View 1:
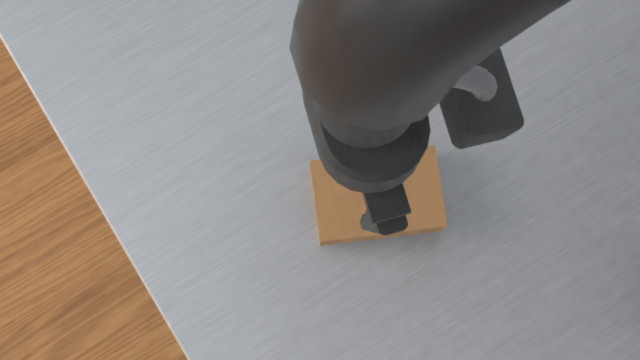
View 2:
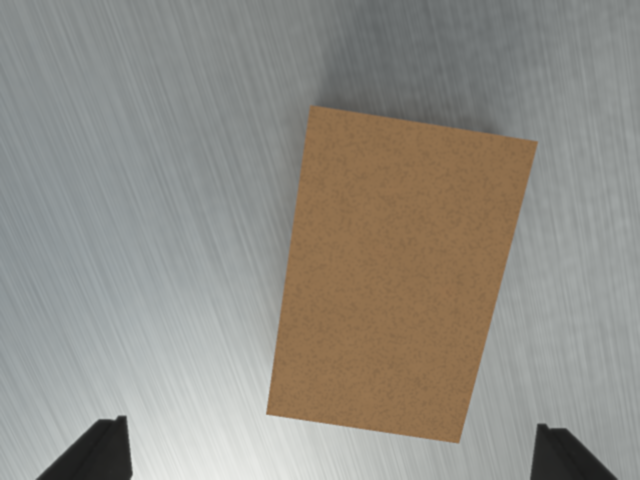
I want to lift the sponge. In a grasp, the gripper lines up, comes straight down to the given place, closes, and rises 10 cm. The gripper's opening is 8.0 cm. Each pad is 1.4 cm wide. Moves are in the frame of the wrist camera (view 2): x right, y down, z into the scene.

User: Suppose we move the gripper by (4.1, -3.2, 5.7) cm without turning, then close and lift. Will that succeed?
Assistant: No.

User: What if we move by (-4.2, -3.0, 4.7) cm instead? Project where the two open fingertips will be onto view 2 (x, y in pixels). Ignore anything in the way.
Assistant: (47, 278) and (317, 281)

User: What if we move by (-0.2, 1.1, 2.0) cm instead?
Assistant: (153, 454) and (485, 461)

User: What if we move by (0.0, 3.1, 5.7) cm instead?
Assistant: (199, 466) and (453, 472)

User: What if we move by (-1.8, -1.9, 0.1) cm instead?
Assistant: (43, 347) and (439, 353)
